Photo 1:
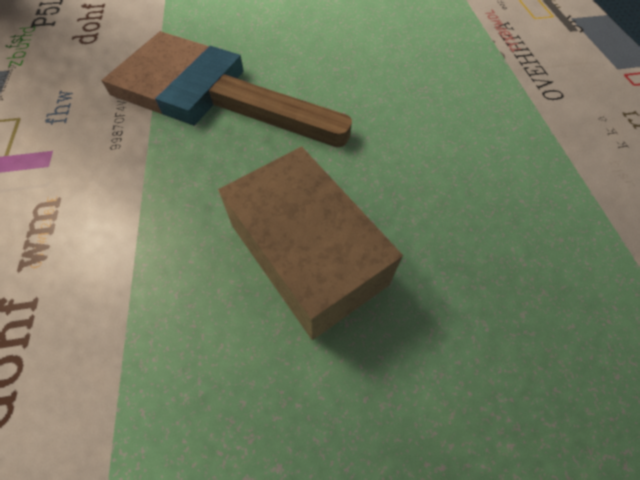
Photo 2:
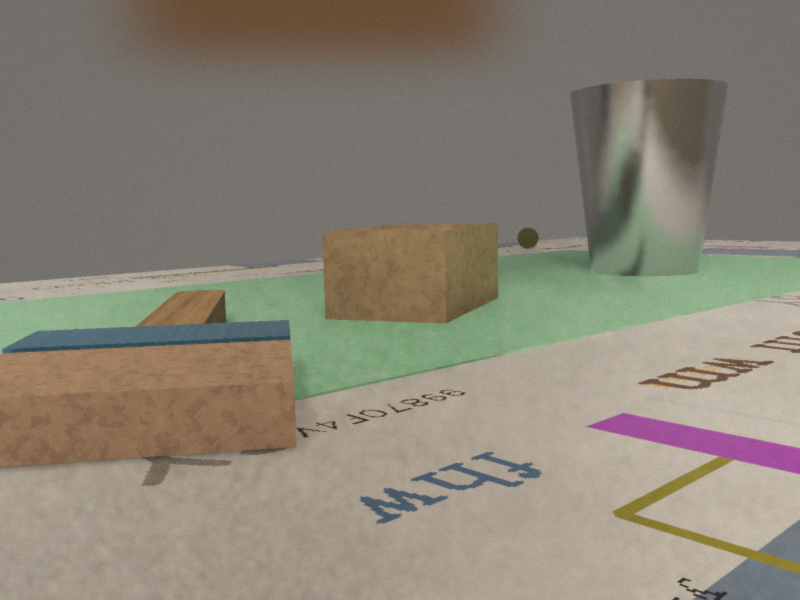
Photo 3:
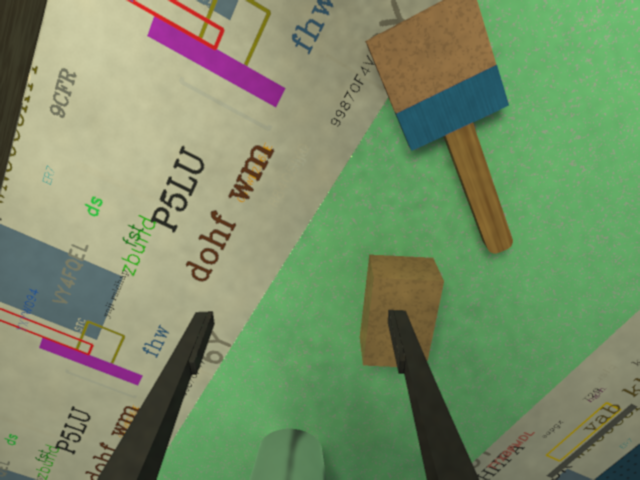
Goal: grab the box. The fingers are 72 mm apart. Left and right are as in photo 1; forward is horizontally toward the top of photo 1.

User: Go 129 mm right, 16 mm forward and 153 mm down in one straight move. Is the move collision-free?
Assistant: No
